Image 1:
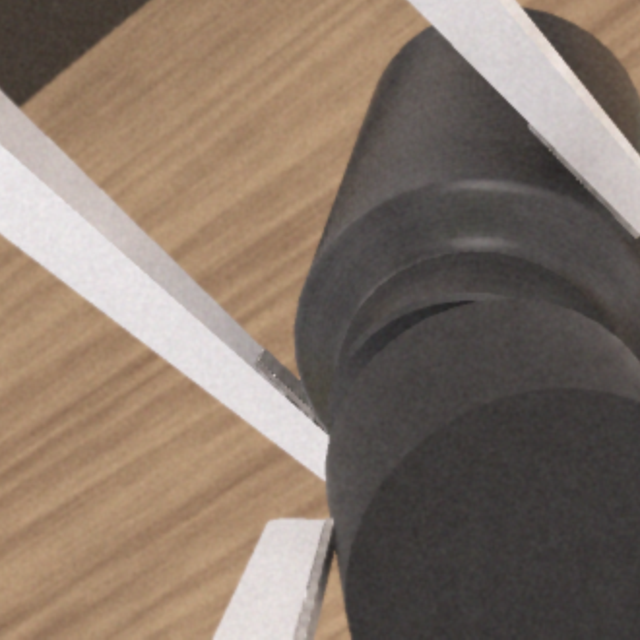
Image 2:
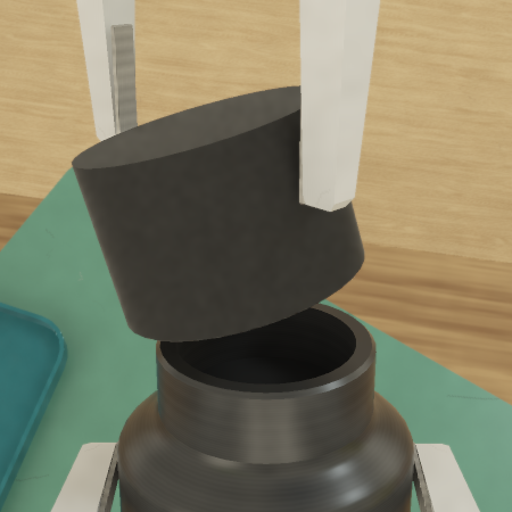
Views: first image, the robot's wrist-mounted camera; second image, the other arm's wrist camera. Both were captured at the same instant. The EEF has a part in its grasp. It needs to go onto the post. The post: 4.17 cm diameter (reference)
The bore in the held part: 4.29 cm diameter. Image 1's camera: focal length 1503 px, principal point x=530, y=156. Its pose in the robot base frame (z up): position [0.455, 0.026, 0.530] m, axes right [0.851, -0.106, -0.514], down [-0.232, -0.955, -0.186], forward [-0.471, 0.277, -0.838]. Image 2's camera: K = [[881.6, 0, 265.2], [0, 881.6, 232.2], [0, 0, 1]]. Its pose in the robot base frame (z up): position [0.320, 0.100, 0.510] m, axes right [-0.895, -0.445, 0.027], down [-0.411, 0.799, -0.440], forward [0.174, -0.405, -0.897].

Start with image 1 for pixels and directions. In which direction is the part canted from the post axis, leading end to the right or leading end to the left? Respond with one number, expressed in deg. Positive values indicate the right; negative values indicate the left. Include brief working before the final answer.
Leading end at x=498, y=462
30 mm back along its center line: x=546, y=573
If it were straight, that would be at x=486, y=611
The difference has a component of 55.5 px to the right
At about 8.76 px/mm, that's 55.5 / 8.76 = 6.3 mm
Its rear end leans asin(6.3 / 30) = 12° that way, so its leading end points to the left
Answer: -12
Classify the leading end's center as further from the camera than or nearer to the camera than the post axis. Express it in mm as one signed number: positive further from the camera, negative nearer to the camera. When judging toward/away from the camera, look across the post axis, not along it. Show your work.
Image 1: leading end at x=498, y=462, post at x=473, y=427
Image 2: leading end at x=245, y=283, post at x=266, y=339
Let g be the gap along the axis, d the offset away from image 1's camera, and s the offset to the right in image 1
s ≈ 3.8 mm
In image 1 it looks 4.2 mm out along the axis: 0.54 g + 0.84 d - 0.01 s = 4.2
In image 2 it looks 10.3 mm out along the axis: 0.89 g + 0.3 d + 0.34 s = 10.3
Solving: g = 10.8 mm, d = -1.9 mm
Answer: -1.9
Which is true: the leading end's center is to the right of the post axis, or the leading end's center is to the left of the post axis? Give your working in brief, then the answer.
Leading end at x=498, y=462, post at x=473, y=427
Gap along the axis ≈ 10.7 mm
Pushed straight on, it lands at x=502, y=419
Its miss has a component of 27.5 px to the right
Scale that way ≈ 7.16 px/mm
Offset = 27.5 / 7.16 = 3.8 mm
Answer: right
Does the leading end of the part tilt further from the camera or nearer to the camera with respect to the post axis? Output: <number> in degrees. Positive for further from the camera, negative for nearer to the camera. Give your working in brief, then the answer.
Leading end at x=498, y=462
30 mm back along its center line: x=546, y=573
If it were straight, that would be at x=486, y=611
The difference has a component of 36.8 px nearer to the camera
At about 7.14 px/mm, that's 36.8 / 7.14 = 5.2 mm
Its rear end leans asin(5.2 / 30) = 10° that way, so its leading end points further from the camera
Answer: 10
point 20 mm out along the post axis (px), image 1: x=464, y=513
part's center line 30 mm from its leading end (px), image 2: x=199, y=130
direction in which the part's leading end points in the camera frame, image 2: [0.27, 0.92, 0.28]
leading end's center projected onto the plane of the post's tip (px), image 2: x=245, y=335
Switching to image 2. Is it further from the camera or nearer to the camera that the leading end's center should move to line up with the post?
nearer
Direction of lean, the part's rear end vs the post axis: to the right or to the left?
left
